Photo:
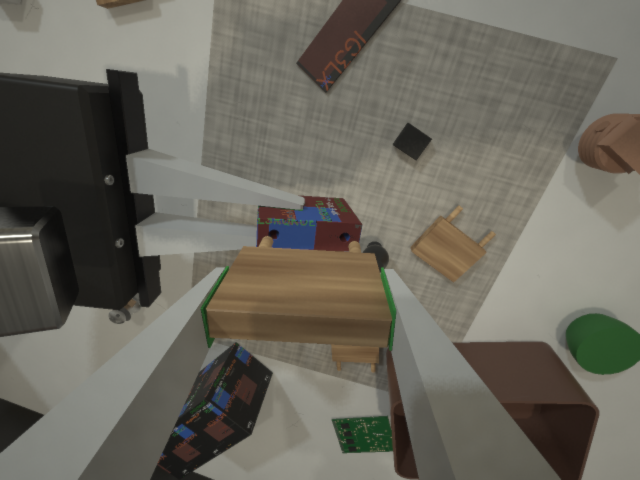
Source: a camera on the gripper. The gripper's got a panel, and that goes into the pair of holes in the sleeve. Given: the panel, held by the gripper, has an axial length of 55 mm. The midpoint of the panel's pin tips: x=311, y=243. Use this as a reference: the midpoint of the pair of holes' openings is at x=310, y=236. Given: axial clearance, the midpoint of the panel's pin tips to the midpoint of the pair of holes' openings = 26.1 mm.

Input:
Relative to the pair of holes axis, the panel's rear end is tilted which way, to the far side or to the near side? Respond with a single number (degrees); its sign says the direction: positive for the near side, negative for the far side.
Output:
4
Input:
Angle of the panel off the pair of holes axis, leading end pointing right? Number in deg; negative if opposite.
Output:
10
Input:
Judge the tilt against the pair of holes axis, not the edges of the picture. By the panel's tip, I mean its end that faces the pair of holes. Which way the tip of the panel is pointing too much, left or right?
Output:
It points too much to the right.
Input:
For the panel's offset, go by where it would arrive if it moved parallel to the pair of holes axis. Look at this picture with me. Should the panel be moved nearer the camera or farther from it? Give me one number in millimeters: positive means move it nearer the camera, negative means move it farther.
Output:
-9.4 mm
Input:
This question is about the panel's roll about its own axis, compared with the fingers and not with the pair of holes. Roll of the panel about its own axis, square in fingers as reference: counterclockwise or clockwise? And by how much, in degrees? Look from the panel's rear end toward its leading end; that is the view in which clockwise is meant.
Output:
clockwise, 3°
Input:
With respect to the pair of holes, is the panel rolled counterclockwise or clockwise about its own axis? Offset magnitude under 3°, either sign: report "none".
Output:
counterclockwise
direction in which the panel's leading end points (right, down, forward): [0.03, -0.40, 0.91]
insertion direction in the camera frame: [-0.17, -0.42, 0.89]
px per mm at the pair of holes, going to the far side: 1.7
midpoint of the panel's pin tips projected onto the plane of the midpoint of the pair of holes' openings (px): x=304, y=220
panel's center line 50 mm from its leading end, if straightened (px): x=334, y=319
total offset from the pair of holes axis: 9.4 mm
